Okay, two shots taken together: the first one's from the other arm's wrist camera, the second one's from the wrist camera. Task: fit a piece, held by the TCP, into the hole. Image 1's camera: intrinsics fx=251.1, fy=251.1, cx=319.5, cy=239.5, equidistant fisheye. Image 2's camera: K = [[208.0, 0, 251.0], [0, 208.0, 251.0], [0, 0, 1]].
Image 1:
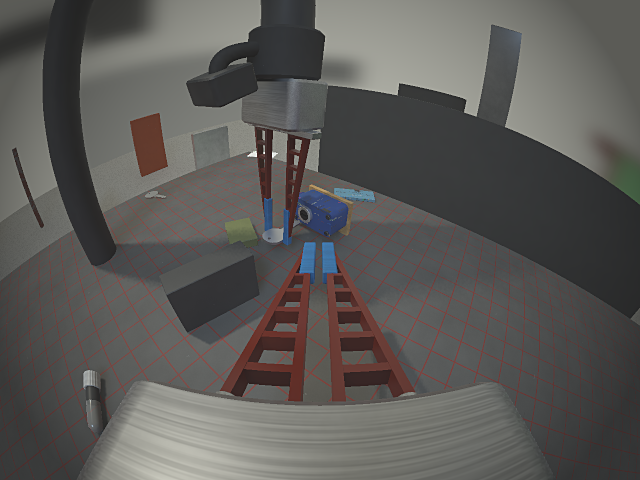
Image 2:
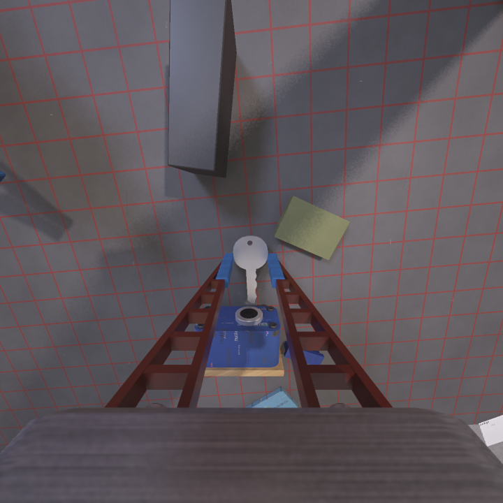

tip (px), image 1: (299, 221)
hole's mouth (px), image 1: (303, 215)
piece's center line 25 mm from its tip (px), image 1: (285, 229)
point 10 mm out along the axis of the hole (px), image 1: (298, 217)
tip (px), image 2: (253, 302)
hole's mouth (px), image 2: (248, 313)
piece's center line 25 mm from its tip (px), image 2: (251, 274)
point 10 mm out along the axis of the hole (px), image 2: (248, 301)
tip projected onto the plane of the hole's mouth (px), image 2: (252, 307)
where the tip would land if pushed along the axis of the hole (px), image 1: (301, 219)

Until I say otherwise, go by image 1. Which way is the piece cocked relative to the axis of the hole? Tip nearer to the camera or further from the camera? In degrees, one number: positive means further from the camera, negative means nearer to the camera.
+1.5

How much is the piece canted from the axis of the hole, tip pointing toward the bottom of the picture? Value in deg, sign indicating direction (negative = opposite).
-2.4

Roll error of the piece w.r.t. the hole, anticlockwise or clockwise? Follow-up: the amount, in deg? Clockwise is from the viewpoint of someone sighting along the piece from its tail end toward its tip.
Can't tell exactly from this view: somewhere between 4.0 deg clockwise and 25.0 deg anticlockwise. A closer look or another angle would help.

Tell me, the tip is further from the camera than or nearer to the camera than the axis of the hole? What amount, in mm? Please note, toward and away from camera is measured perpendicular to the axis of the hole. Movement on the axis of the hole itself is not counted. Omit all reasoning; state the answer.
8.2 mm further

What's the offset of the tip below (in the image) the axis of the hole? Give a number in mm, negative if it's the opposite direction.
+4.1

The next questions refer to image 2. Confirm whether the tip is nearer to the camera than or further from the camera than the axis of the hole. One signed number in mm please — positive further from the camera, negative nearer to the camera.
+8.5

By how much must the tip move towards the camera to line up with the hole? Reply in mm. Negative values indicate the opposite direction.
+8.5
